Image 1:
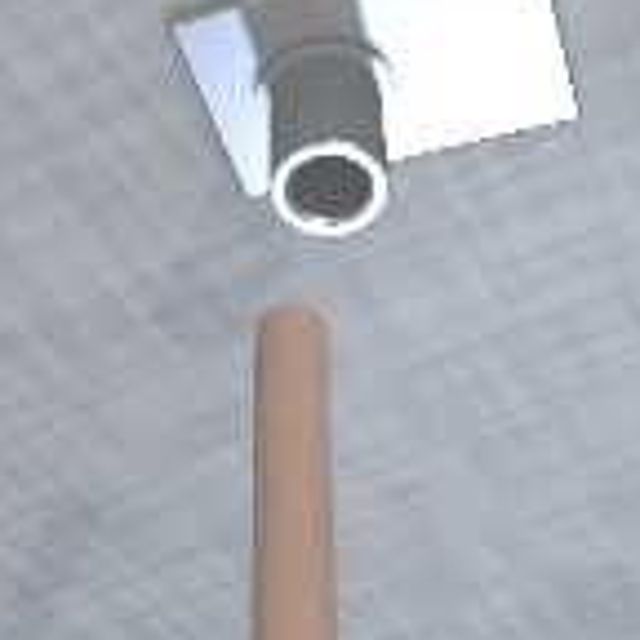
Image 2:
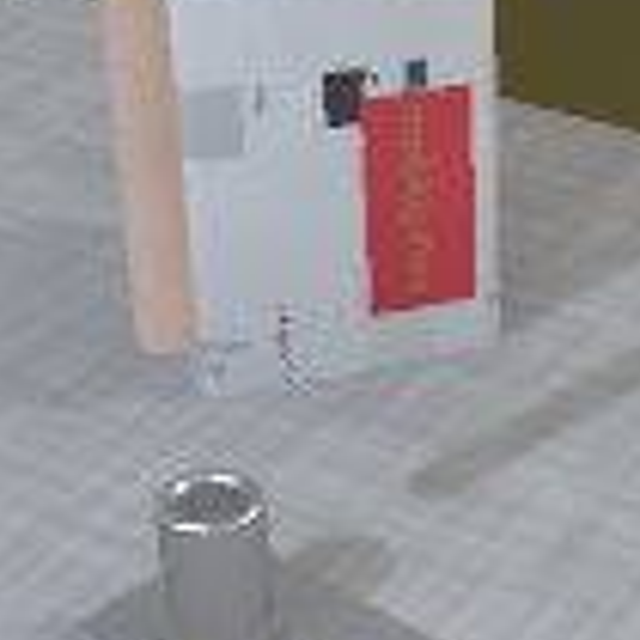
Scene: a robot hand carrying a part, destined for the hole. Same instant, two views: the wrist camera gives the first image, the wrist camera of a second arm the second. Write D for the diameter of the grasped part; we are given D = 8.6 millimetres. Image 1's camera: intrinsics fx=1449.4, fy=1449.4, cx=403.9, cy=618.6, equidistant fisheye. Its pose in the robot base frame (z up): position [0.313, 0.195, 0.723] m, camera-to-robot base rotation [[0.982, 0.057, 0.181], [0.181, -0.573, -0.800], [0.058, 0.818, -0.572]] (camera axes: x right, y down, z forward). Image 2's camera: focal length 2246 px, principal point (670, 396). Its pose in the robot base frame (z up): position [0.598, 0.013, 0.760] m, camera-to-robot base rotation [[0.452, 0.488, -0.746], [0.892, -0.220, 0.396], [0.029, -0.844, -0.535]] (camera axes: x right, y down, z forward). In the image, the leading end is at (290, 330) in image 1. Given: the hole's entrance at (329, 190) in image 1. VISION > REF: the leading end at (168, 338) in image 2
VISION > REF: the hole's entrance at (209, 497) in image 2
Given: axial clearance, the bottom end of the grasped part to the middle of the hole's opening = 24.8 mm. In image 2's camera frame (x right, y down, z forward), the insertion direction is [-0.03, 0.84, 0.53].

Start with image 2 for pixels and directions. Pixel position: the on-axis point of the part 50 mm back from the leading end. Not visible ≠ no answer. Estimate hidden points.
(133, 1)
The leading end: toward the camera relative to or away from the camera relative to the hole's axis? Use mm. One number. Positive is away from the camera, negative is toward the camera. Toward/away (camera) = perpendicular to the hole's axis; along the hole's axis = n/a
4.1
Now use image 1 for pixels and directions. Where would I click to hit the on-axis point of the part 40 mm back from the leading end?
(294, 602)
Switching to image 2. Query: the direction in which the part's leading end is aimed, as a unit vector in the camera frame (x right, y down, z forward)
[-0.03, 0.84, 0.53]
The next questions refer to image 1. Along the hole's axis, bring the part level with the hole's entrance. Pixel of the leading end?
(290, 202)
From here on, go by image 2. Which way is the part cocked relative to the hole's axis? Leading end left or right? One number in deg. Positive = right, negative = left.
0
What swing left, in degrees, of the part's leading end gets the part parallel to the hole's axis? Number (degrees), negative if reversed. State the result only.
0
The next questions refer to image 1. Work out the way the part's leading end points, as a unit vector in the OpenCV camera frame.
[-0.06, -0.82, 0.57]
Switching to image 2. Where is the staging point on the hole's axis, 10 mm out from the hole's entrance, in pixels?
(204, 439)
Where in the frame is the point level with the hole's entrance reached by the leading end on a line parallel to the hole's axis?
(183, 484)
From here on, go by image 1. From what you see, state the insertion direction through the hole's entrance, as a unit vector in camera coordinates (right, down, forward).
[-0.06, -0.82, 0.57]
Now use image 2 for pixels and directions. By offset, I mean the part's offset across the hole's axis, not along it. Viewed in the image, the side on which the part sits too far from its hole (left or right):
Left
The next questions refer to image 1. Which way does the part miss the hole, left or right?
left
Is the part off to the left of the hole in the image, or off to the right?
It's off to the left.
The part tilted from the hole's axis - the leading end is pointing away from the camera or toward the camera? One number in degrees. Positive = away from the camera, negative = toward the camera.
0
